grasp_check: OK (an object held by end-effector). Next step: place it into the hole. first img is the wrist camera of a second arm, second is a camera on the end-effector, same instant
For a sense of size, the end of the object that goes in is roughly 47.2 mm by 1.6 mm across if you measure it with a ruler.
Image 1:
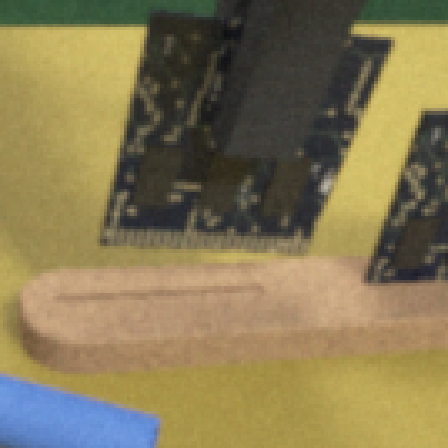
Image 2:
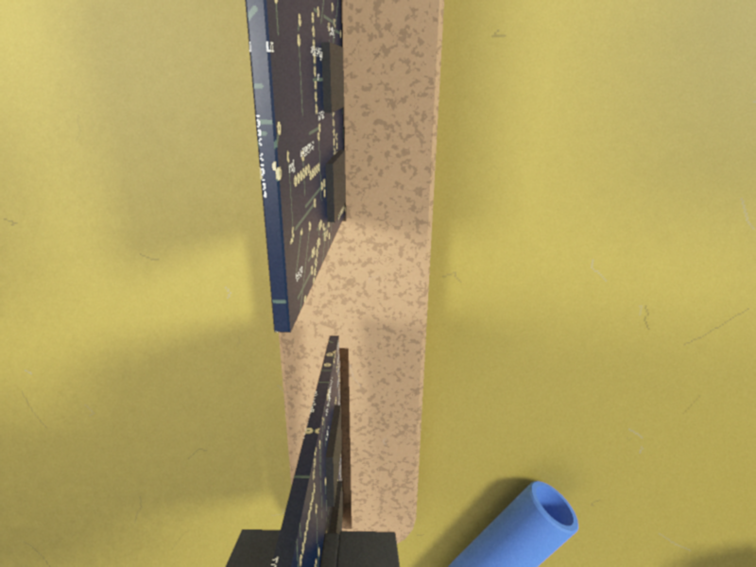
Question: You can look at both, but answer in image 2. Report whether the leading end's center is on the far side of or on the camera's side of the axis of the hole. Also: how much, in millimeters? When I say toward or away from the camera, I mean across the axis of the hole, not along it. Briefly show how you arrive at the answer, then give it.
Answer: Image 2: leading end at [336, 453], hole at [344, 447]
Image 1: leading end at [204, 248], hole at [161, 293]
Let g be the gap along the axis, d the offset away from image 2's camera, and s the offset to the right in image 2
s ≈ -1.3 mm
In image 2 it looks 1.3 mm out along the axis: 0.67 g + 0.74 d + 0.01 s = 1.3
In image 1 it looks 10.8 mm out along the axis: 0.85 g - 0.11 d - 0.52 s = 10.8
Solving: g = 10.9 mm, d = -8.1 mm
Answer: Camera's side, 8.1 mm

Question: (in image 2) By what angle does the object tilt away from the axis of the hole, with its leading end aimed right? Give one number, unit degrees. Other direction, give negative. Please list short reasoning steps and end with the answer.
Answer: Leading end at [336, 453]
10 mm back along its center line: [331, 491]
If it were straight, that would be at [328, 496]
The difference has a component of 2.1 px right
At about 6.08 px/mm, that's 2.1 / 6.08 = 0.3 mm
Its rear end leans asin(0.3 / 10) = 2° that way, so its leading end points left
Answer: -2

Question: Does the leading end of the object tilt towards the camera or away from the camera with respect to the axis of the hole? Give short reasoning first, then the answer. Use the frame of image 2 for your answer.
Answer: If it were straight, the object would be seen about 43° from end-on
It's seen about 37° from end-on
Its rear end leans 43 - 37 = 6° towards the camera, so its leading end points away from the camera
Answer: Away
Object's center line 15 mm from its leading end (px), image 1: [225, 185]
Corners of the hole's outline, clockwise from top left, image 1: [53, 295], [260, 284], [265, 290], [55, 302]
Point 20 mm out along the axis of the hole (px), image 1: [174, 210]
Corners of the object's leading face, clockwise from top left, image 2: [329, 337], [339, 337], [342, 552], [334, 552]
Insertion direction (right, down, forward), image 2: [0.07, -0.40, 0.91]
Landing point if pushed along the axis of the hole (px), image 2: [344, 415]
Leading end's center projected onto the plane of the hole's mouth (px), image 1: [196, 291]

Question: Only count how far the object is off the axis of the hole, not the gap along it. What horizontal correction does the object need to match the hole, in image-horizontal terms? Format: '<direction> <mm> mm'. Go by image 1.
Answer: left 7.6 mm

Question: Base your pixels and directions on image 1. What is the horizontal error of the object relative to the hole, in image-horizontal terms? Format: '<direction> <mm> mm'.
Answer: right 7.6 mm
